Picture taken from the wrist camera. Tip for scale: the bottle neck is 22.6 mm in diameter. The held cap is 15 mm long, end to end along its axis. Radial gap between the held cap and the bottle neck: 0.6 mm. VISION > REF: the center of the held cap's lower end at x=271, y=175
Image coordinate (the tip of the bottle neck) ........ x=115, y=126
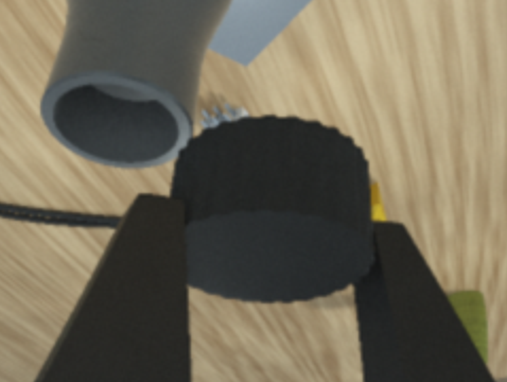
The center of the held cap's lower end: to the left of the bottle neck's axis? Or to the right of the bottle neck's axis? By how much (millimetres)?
Right, 23.8 mm

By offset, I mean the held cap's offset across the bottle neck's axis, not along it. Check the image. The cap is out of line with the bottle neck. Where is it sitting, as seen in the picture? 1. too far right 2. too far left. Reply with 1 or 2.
1

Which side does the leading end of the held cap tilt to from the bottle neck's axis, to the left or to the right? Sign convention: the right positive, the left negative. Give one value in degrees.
0

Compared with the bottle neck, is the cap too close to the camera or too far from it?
Too far

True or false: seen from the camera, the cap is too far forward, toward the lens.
False
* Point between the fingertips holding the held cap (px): x=272, y=219
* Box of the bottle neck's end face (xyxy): [42, 75, 189, 168]
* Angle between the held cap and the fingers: 9°
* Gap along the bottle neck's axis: 0.2 mm
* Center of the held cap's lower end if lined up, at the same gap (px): x=114, y=126
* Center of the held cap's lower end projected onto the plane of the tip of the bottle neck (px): x=271, y=174
